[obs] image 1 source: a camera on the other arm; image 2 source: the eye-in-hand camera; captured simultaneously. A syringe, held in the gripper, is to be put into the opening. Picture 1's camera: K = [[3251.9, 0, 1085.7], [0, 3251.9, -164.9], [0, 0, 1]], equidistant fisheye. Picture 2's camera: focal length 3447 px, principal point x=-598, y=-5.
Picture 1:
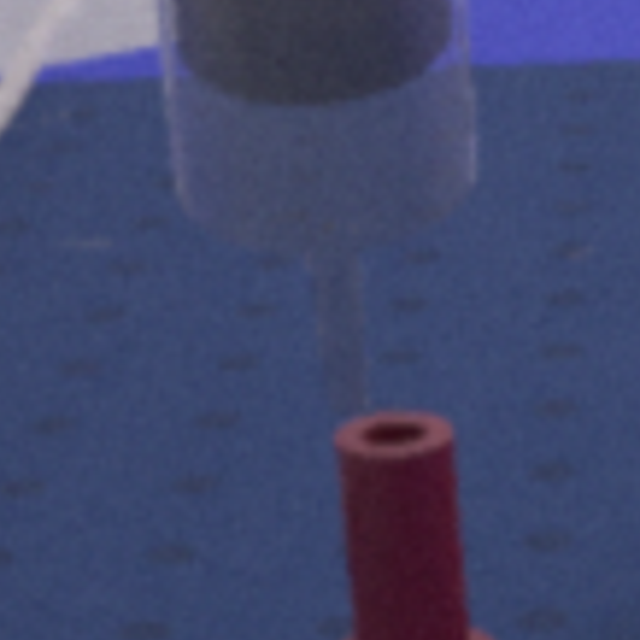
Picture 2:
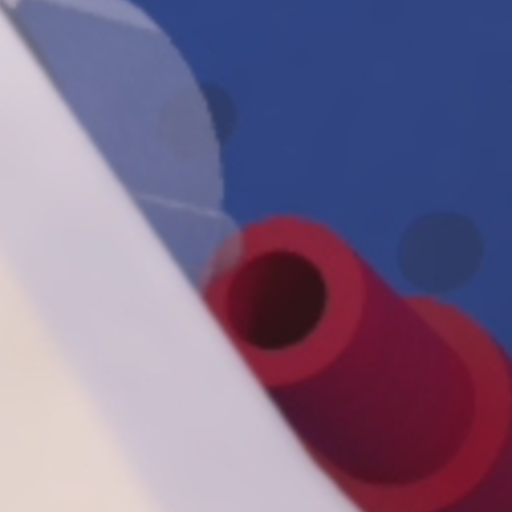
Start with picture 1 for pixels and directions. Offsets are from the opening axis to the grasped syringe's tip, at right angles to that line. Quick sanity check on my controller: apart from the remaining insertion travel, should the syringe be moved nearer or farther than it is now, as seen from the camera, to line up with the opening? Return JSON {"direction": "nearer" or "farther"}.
{"direction": "nearer"}
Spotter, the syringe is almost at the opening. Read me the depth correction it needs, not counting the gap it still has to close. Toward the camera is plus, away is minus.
+1.1 mm
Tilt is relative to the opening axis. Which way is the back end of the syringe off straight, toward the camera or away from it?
Toward the camera, by 15°.
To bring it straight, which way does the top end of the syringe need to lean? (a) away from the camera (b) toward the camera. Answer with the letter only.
a
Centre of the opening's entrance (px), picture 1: x=393, y=433
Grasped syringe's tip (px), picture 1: x=348, y=404
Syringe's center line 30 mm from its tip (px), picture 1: x=317, y=76
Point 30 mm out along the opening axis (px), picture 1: x=365, y=69
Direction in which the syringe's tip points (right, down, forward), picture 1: [-0.04, 0.90, 0.43]
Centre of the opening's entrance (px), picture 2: x=275, y=299
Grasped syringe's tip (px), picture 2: x=214, y=243
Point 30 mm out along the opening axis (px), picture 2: x=53, y=97
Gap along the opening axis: 2.4 mm
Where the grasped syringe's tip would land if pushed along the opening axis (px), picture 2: x=230, y=257
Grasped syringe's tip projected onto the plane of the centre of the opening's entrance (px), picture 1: x=350, y=432
